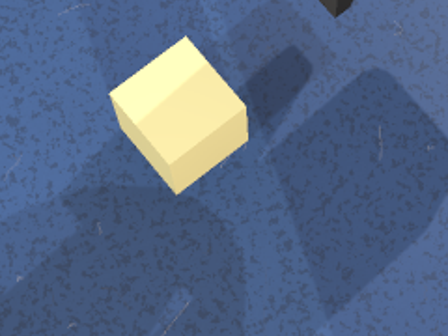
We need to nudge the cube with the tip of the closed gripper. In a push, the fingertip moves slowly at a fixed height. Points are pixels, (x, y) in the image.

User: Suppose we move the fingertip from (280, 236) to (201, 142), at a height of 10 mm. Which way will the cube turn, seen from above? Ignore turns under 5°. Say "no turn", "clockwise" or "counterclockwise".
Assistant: no turn
